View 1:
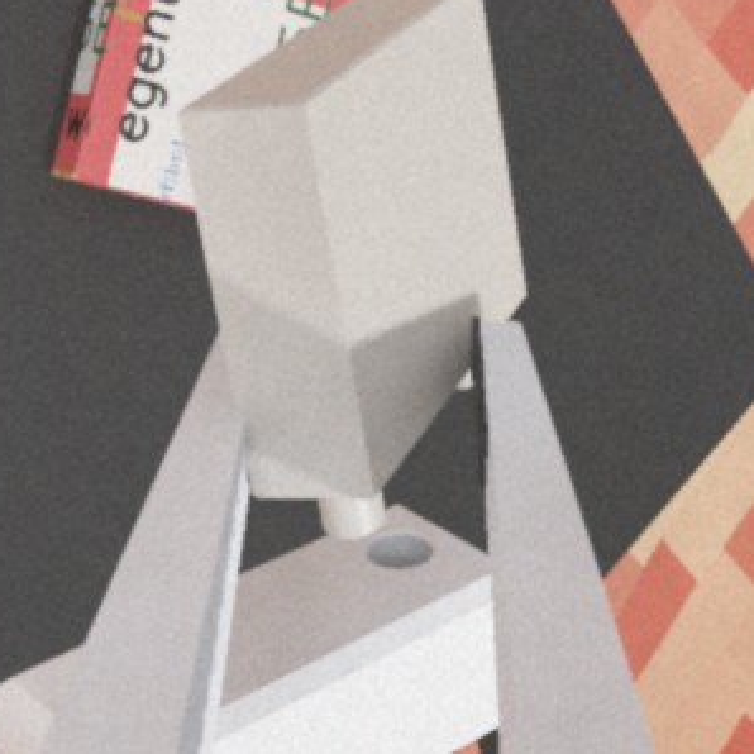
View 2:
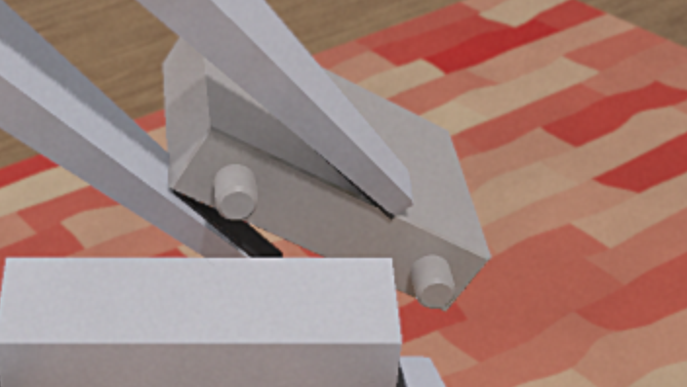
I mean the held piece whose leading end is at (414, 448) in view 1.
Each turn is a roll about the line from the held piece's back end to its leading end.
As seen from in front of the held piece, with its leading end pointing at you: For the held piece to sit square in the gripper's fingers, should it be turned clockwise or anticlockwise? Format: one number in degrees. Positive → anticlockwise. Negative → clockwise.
-19

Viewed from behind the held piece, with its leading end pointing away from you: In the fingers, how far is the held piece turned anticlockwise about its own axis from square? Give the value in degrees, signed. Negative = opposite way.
-19

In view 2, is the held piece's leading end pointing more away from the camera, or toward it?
toward
